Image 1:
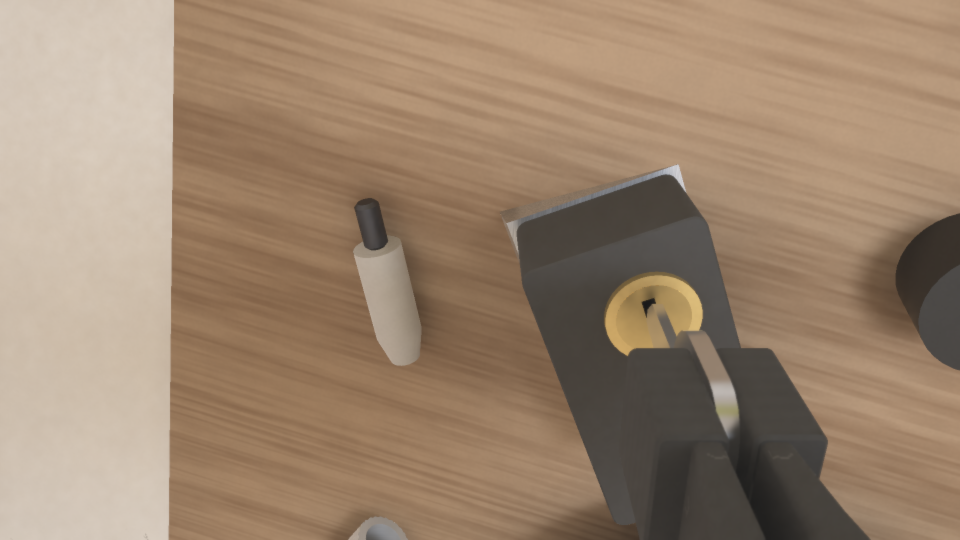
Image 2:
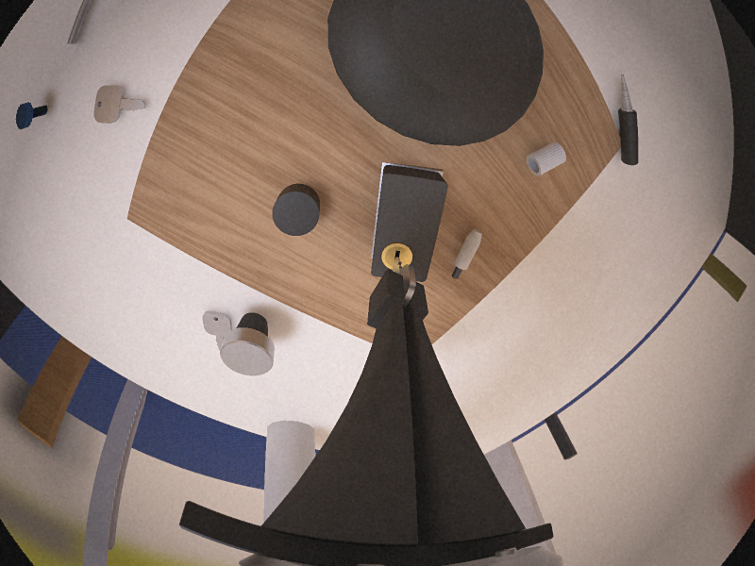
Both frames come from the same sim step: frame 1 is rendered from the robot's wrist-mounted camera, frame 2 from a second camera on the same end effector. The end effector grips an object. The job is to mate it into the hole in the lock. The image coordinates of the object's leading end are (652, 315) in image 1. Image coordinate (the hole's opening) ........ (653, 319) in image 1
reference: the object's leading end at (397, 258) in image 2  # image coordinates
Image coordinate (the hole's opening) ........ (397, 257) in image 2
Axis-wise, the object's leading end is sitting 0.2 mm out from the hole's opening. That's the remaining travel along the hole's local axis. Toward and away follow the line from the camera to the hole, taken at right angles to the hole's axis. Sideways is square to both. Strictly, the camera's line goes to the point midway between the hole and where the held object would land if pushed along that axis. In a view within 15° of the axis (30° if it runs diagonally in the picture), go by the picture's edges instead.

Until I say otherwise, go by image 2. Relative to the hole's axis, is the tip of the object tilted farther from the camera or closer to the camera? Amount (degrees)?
1° farther
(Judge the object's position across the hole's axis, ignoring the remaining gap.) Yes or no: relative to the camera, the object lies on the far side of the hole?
Yes
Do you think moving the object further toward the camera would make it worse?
No
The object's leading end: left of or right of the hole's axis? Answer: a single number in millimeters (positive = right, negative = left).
-0.1
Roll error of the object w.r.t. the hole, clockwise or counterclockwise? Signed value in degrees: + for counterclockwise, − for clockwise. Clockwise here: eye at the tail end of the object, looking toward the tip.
-20
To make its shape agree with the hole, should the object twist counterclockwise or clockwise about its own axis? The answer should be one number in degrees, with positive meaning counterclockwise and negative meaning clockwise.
20
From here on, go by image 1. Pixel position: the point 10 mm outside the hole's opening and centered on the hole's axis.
(665, 346)
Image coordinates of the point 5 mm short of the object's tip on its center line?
(657, 329)
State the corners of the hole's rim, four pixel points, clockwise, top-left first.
(641, 301), (654, 297), (666, 336), (653, 340)
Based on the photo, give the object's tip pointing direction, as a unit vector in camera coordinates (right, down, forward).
[0.00, -0.44, 0.90]
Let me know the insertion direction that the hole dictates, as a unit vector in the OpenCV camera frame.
[0.00, -0.43, 0.91]
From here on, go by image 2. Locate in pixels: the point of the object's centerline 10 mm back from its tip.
(397, 267)
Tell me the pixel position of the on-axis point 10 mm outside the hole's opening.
(397, 266)
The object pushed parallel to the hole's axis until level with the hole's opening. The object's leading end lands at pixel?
(397, 258)
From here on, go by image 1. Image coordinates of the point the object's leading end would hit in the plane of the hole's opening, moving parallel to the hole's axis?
(651, 314)
